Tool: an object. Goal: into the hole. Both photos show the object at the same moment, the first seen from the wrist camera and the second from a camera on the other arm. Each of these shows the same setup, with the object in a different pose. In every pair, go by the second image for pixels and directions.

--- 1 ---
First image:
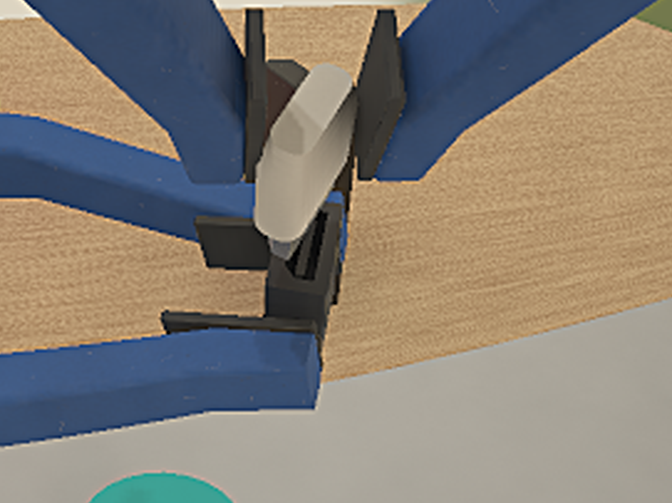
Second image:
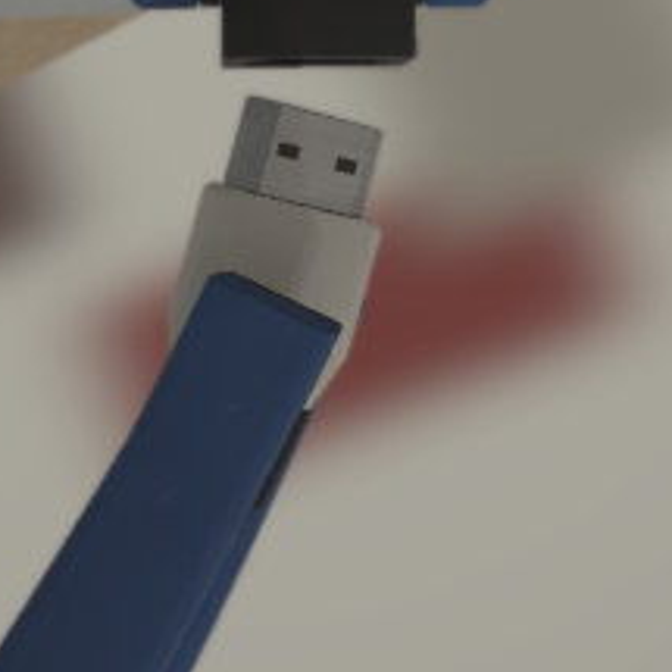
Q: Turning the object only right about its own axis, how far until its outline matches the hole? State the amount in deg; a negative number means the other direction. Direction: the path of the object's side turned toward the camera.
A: -18

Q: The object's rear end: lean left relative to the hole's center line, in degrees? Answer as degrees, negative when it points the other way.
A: +16

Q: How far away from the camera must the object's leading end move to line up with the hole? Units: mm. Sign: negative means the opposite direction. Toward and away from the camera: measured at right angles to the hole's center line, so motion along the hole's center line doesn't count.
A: +1.6

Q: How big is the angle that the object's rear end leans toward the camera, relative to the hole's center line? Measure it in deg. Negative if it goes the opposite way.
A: -2
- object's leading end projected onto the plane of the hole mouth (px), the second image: (319, 60)
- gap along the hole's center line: 5.1 mm

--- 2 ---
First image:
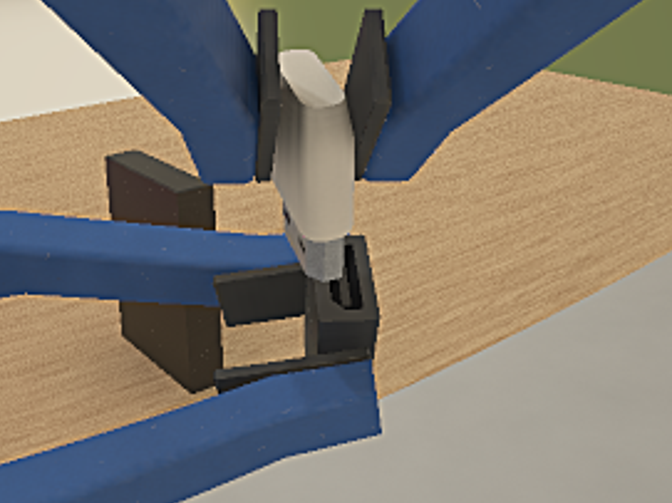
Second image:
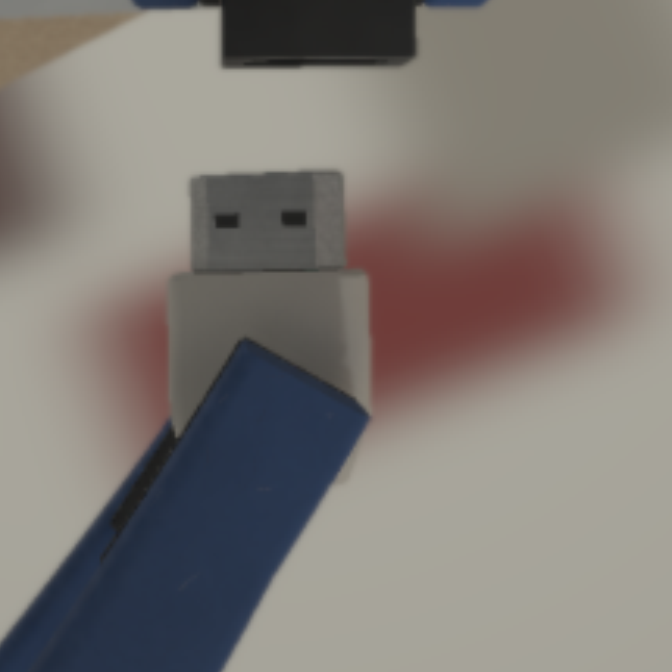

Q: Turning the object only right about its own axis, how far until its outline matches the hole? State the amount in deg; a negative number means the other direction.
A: +15

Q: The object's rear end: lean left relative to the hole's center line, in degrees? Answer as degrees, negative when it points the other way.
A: -1

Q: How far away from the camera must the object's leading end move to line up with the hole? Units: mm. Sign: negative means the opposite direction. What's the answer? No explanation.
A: +6.6

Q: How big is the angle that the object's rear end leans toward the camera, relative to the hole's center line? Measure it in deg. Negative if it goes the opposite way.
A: +2
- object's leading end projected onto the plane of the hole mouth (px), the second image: (263, 55)
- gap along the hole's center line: 11.0 mm
